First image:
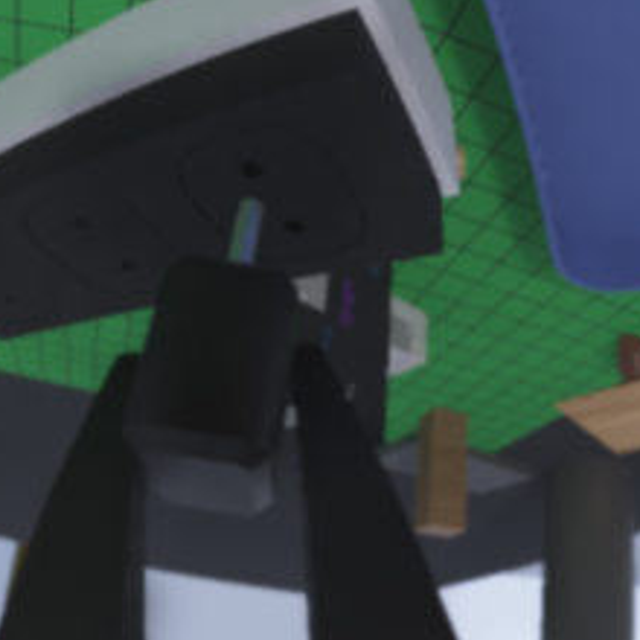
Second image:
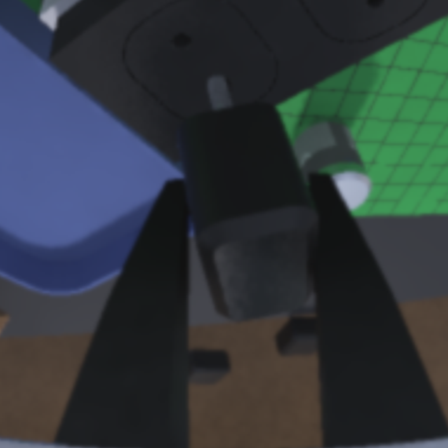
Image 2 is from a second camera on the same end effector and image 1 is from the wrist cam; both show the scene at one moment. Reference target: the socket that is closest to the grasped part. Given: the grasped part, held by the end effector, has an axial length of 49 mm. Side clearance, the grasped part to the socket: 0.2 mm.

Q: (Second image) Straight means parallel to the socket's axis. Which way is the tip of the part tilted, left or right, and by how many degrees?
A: Left, 2 degrees
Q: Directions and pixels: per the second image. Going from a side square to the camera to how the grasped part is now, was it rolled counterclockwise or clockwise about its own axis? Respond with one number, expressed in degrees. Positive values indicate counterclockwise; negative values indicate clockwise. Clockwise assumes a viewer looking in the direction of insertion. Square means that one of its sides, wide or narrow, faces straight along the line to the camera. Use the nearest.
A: -4
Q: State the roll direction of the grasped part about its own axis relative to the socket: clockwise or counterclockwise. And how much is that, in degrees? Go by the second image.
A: 27° clockwise
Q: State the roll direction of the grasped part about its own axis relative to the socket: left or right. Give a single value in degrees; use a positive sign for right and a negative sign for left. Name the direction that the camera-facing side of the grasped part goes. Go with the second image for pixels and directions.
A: 27
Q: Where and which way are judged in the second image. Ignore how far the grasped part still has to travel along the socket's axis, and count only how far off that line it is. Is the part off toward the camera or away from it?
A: away
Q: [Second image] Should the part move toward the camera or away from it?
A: toward
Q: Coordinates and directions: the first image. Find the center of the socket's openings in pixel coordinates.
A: [274, 201]
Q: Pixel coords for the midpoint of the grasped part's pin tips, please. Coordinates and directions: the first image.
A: [253, 236]
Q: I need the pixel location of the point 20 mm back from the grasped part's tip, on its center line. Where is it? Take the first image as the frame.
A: [234, 327]
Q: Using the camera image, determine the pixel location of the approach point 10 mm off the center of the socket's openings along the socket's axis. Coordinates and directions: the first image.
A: [268, 239]
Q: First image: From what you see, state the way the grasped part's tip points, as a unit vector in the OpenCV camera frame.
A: [0.17, -0.91, 0.38]
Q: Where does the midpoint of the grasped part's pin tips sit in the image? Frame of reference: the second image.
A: [220, 111]
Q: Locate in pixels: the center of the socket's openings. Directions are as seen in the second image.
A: [202, 64]
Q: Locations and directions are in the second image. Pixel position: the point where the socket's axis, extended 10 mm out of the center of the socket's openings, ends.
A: [207, 89]
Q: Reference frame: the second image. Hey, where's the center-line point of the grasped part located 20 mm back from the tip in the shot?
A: [235, 170]
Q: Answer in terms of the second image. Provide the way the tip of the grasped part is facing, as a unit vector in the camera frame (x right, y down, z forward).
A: [-0.23, -0.78, 0.58]
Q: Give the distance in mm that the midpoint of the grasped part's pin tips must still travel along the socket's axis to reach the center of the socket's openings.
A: 13.4 mm
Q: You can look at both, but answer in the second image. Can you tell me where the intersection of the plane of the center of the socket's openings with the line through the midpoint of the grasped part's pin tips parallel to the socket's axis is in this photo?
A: [213, 77]
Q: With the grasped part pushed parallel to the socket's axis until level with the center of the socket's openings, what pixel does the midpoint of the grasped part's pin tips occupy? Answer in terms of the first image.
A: [262, 184]
